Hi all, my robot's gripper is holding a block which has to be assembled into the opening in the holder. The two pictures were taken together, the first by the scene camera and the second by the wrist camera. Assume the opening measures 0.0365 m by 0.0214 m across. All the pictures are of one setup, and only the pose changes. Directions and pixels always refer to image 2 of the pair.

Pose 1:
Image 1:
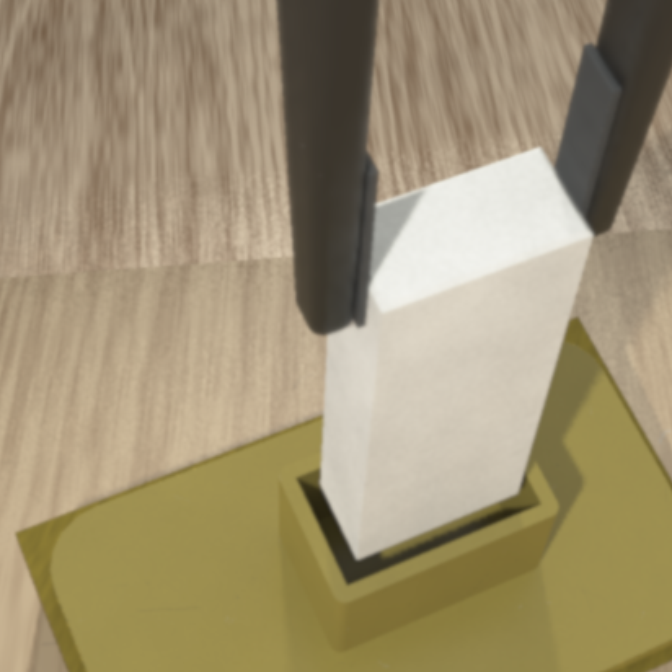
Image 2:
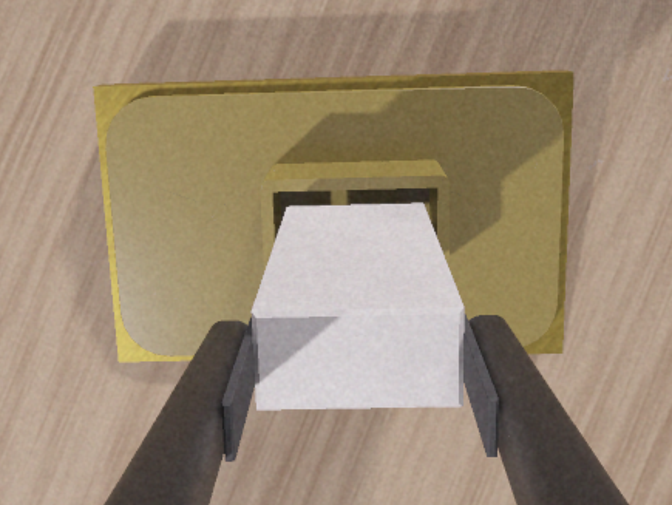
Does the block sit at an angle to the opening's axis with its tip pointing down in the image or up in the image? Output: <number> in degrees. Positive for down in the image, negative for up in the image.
0
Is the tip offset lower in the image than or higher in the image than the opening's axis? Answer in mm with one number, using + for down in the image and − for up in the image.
0
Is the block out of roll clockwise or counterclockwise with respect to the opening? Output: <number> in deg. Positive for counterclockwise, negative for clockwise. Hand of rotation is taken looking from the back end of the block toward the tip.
0
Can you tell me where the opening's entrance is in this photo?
[355, 237]
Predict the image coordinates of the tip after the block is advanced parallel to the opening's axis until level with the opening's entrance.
[355, 237]

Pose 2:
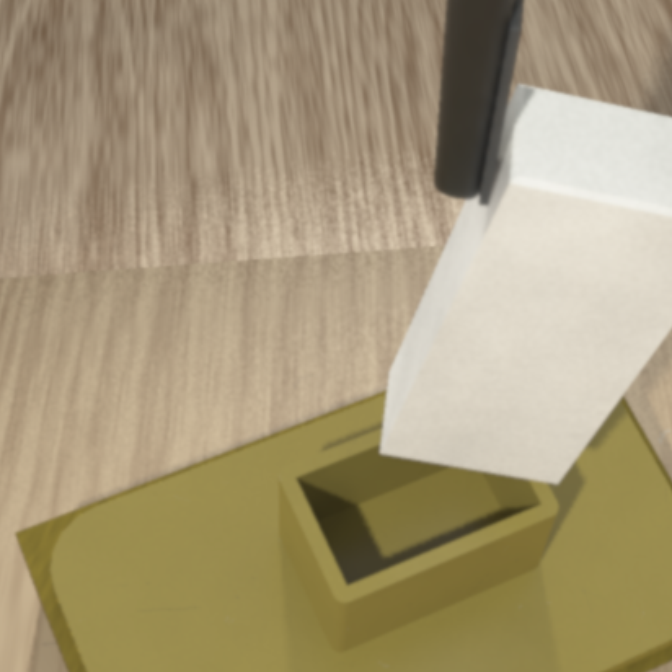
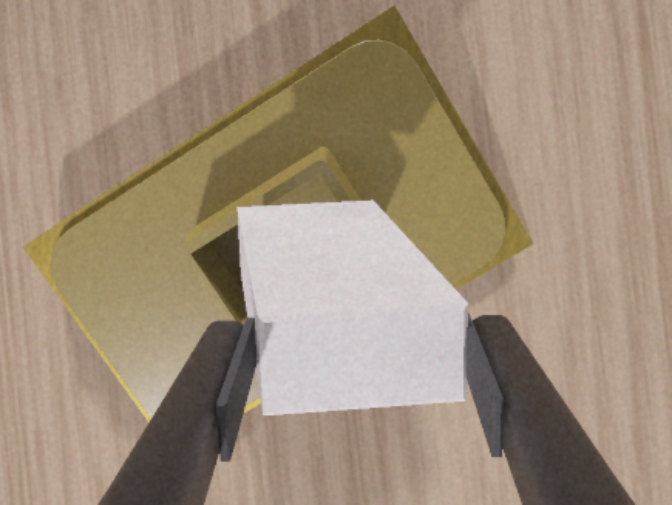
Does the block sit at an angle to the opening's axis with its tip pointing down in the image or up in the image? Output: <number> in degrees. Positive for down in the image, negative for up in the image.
0
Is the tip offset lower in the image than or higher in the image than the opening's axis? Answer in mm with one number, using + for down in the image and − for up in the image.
-7
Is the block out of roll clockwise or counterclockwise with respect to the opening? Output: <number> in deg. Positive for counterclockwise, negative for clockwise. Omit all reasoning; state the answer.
-30
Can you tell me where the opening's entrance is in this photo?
[278, 251]
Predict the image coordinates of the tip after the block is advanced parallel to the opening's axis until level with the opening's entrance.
[308, 224]

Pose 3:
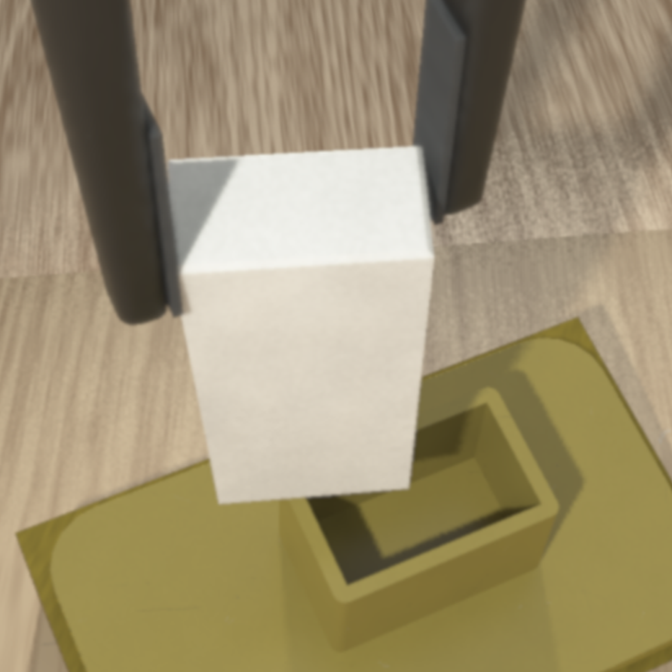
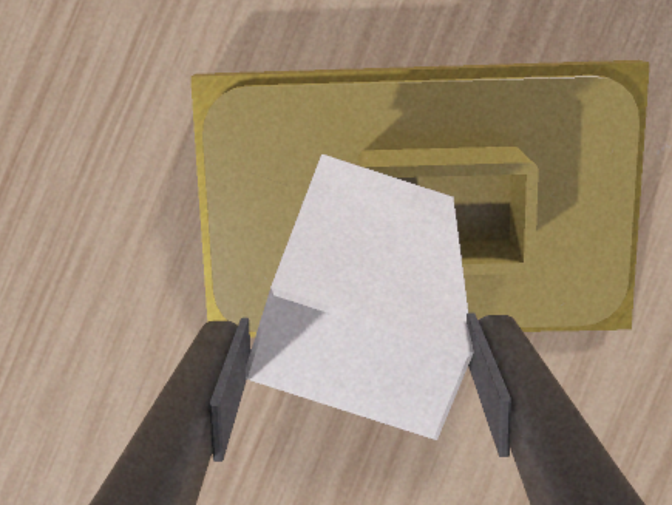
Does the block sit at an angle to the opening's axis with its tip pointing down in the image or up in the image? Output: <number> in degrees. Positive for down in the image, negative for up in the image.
-4
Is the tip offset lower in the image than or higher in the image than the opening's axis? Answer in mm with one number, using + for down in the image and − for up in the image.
-7
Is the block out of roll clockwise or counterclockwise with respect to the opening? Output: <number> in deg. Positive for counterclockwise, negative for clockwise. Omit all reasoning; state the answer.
-19
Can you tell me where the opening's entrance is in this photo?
[447, 221]
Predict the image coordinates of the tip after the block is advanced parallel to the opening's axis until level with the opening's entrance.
[375, 192]

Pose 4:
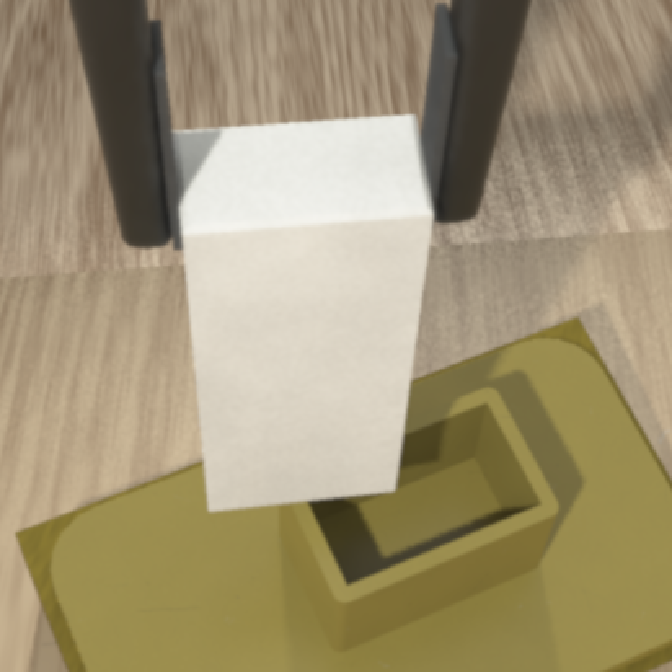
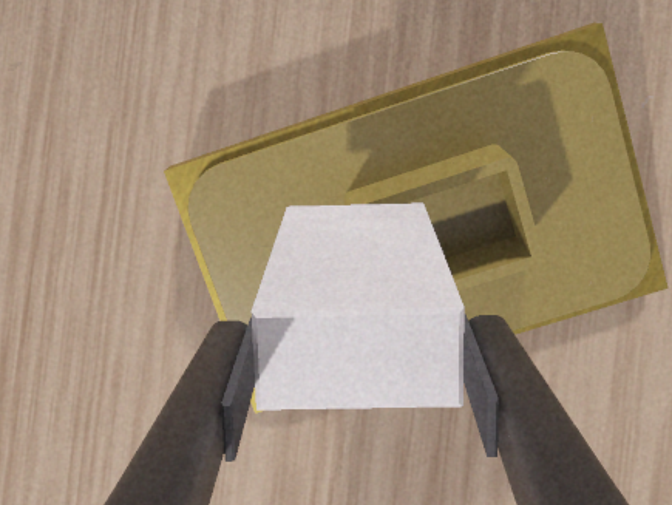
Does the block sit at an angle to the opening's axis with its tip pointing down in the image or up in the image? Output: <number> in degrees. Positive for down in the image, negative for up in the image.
0
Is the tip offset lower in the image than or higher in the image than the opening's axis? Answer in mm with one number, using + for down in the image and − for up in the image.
-2
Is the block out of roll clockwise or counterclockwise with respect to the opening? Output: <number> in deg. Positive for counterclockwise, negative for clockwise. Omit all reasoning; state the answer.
-17
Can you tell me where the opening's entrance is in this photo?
[443, 237]
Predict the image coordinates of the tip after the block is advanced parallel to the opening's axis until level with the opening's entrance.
[355, 227]
